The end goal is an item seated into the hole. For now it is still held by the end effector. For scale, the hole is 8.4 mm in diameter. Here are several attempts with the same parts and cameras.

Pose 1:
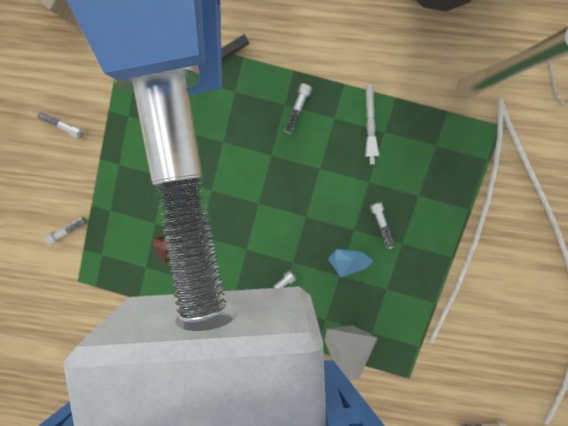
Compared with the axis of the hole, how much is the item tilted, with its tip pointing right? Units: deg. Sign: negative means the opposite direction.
+5
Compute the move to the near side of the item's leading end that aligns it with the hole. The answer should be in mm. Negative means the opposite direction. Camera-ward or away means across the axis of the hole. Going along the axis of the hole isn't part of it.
-3.4
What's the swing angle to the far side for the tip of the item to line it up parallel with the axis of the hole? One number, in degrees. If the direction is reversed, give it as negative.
+5
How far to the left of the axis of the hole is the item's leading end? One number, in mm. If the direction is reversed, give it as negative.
+0.7
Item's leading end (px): (203, 312)
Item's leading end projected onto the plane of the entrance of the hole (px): (204, 324)

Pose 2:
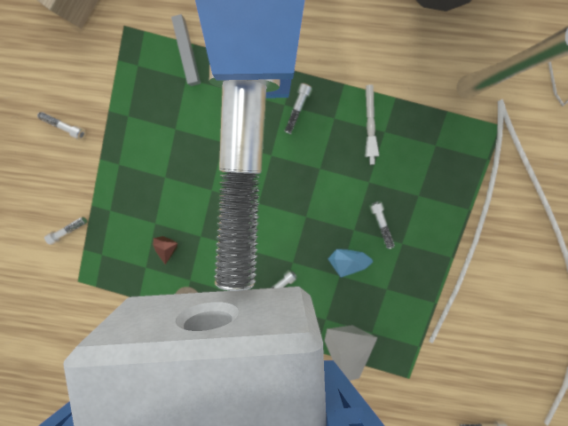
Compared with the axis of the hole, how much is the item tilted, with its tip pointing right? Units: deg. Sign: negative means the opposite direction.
-7
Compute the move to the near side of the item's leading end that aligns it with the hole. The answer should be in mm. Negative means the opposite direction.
+5.9
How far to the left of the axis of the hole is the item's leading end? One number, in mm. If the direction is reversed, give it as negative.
-5.4
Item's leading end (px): (234, 283)
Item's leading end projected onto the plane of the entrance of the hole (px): (236, 297)

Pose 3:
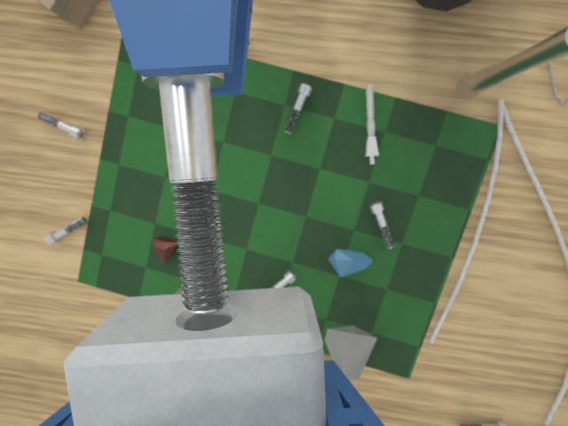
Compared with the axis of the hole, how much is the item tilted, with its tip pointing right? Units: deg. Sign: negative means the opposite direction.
0
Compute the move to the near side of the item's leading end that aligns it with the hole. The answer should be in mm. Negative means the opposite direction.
0.0
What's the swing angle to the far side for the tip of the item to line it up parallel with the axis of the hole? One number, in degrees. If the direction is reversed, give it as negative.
0
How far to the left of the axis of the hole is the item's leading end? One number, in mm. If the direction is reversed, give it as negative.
0.0
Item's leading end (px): (206, 305)
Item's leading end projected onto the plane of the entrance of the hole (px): (207, 315)

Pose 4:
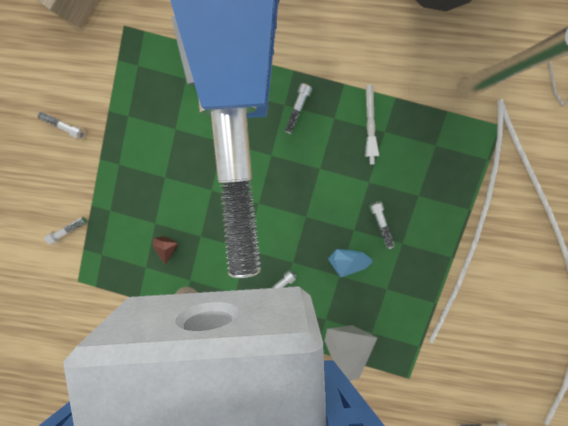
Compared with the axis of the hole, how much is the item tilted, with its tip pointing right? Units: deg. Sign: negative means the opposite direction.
+1
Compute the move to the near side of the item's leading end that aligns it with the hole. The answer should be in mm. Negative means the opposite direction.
+19.7
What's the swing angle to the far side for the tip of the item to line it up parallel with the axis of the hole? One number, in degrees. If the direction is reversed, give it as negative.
+1
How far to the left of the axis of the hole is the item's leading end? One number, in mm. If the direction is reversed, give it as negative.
-8.1
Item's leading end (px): (244, 272)
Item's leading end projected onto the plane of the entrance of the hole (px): (244, 273)

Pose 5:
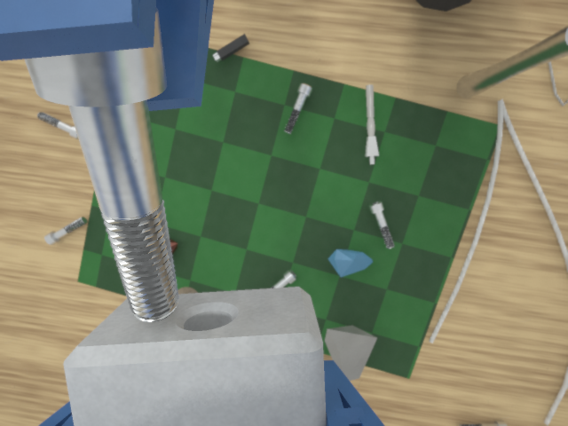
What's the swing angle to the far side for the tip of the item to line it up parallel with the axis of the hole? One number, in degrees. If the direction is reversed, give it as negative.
-30
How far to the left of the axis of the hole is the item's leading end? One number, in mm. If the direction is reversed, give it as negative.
+8.3
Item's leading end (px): (155, 303)
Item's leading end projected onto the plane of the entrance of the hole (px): (157, 319)

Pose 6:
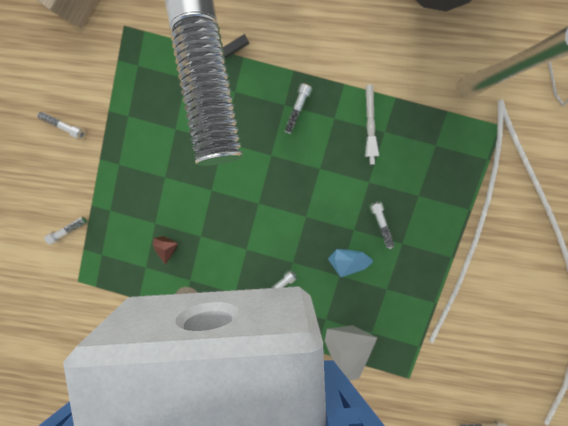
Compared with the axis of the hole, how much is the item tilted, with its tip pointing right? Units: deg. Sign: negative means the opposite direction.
+5
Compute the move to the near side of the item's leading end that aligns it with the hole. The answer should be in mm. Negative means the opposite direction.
-1.1
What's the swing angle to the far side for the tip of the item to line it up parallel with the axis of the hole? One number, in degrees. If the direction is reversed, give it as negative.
+10
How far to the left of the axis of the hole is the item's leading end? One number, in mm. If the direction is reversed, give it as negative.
-4.3
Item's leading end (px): (219, 160)
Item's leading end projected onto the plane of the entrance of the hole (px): (232, 314)

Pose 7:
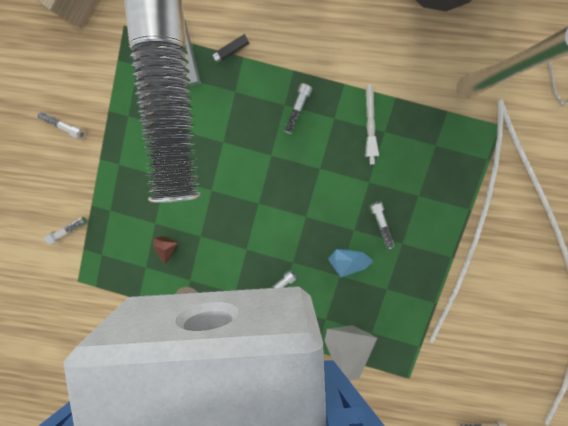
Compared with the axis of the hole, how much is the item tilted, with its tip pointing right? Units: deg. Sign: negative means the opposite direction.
0
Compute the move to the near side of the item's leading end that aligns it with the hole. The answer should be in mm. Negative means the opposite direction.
-3.3
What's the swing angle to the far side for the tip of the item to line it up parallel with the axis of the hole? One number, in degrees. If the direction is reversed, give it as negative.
0
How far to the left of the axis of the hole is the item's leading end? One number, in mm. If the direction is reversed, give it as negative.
+3.2
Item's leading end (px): (175, 198)
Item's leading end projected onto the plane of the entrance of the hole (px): (189, 327)

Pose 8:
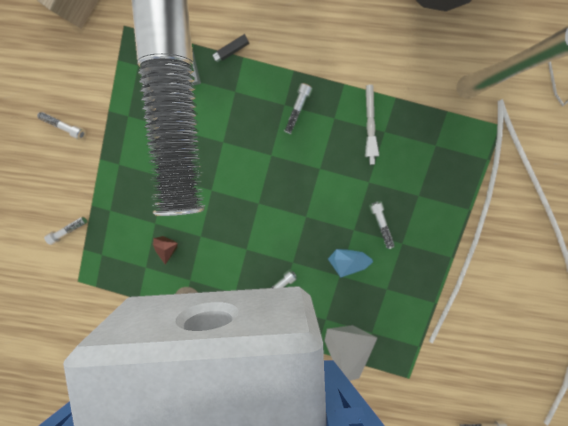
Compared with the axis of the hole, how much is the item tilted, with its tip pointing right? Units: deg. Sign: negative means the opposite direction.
-1
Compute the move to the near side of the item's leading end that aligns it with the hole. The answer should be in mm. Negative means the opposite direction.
-3.5
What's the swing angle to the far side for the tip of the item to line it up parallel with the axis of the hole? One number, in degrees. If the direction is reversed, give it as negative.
+2
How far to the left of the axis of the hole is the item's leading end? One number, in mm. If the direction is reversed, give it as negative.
+2.7
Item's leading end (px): (179, 212)
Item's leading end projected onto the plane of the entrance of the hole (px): (192, 327)
